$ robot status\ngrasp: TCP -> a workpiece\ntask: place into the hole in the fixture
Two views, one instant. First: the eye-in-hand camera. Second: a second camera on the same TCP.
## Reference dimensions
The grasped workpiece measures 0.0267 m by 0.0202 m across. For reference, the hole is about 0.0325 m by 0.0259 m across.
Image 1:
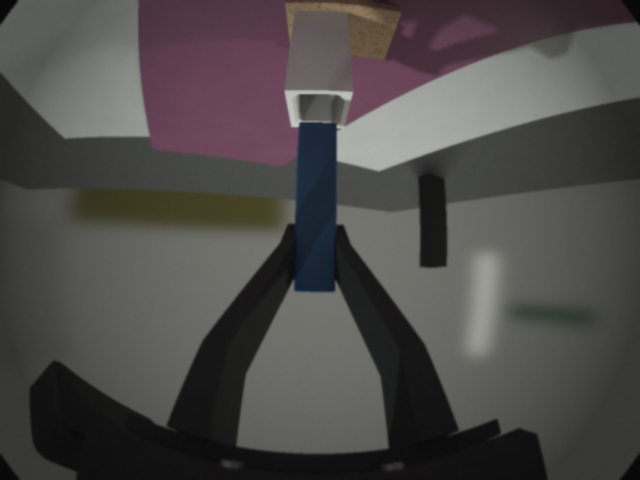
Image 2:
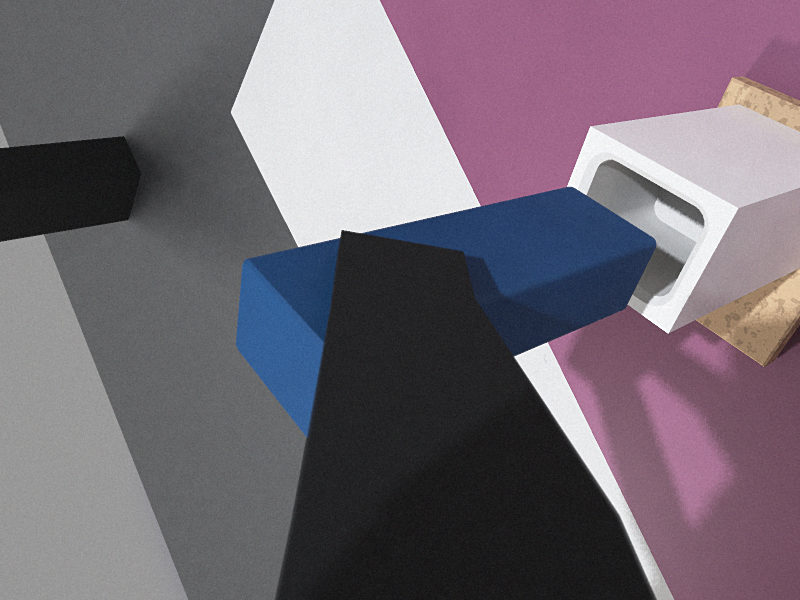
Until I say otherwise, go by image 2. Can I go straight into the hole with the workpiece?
Yes. It's lined up and straight, so guide it straight in.
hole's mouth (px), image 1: x=318, y=111
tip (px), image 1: x=317, y=132
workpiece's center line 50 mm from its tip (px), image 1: x=315, y=218
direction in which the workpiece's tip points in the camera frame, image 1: [0.02, -1.00, 0.03]
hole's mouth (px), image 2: x=628, y=229
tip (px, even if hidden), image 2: x=596, y=247
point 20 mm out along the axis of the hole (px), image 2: x=581, y=244
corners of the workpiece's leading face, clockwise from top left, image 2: x=570, y=186, x=657, y=241, x=623, y=309, x=544, y=252
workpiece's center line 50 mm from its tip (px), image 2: x=442, y=296
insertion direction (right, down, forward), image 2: [0.77, -0.24, 0.59]
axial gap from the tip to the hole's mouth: 17.2 mm
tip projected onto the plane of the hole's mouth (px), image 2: x=637, y=234
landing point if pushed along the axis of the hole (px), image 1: x=318, y=108
